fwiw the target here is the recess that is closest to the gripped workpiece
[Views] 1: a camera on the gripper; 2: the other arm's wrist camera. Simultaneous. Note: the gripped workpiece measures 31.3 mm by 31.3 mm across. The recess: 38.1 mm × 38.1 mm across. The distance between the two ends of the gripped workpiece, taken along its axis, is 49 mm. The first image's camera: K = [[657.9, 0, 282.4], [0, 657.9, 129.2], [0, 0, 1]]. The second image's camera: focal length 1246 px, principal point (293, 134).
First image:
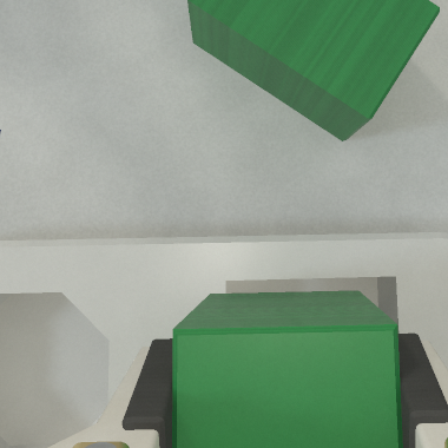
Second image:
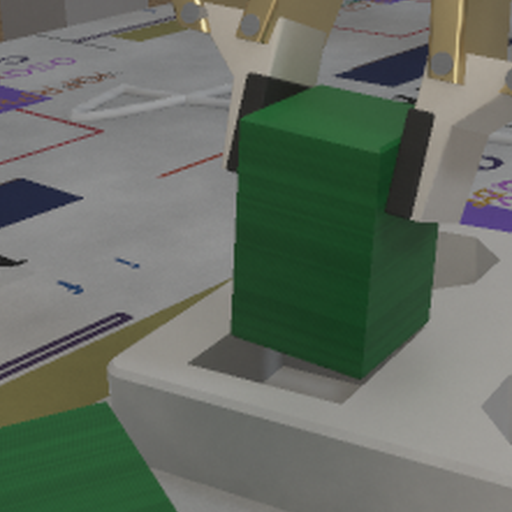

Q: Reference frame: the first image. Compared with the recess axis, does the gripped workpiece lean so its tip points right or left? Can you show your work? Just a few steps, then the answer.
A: Tip at (286, 368)
30 mm back along its center line: (286, 408)
If it were straight, that would be at (304, 401)
The difference has a component of 17.2 px left
At about 6.1 px/mm, that's 17.2 / 6.1 = 2.8 mm
Its rear end leans asin(2.8 / 30) = 5° that way, so its tip points right
Answer: Right

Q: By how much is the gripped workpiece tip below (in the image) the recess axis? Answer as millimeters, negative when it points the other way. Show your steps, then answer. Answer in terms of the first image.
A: Tip at (286, 368), recess at (314, 368)
Gap along the axis ≈ 5.6 mm
Pushed straight in, it lands at (283, 364)
Its miss has a component of 4.9 px up in the image
Scale that way ≈ 4.84 px/mm
Offset = 4.9 / 4.84 = 1.0 mm
Answer: -1.0

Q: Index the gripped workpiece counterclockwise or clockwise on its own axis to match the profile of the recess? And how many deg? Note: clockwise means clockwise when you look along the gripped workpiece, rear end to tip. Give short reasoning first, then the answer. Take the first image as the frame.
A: Across its tip, its midline runs from (214, 370) to (357, 367)
Matched to the recess, that would run from (214, 370) to (357, 367)
So it's rolled about 0°
Answer: 0°

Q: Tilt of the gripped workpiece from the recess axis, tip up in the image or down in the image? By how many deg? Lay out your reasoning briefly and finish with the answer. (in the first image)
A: Tip at (286, 368)
30 mm back along its center line: (286, 408)
If it were straight, that would be at (304, 401)
The difference has a component of 6.6 px down in the image
At about 6.49 px/mm, that's 6.6 / 6.49 = 1.0 mm
Its rear end leans asin(1.0 / 30) = 2° that way, so its tip points up in the image
Answer: Up, 2°

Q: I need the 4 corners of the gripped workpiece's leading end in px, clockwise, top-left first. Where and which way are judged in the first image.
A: (214, 296), (354, 293), (360, 442), (214, 446)

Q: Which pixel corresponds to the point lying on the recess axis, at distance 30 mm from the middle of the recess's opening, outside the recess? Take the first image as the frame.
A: (339, 399)

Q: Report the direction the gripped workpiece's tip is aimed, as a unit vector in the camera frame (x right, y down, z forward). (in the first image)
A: [0.00, 0.14, 0.99]

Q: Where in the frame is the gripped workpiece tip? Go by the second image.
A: (331, 330)

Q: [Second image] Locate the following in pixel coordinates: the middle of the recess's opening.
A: (308, 345)

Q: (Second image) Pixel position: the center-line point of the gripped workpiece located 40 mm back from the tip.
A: (344, 155)

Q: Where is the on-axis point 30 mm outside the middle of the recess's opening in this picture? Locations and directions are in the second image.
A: (302, 217)

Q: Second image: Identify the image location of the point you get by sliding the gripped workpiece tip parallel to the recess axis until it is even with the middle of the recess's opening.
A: (332, 354)

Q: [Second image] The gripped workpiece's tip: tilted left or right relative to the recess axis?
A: Left

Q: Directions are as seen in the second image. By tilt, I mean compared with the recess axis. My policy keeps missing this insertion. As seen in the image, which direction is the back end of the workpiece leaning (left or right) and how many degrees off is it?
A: Right, 6 degrees
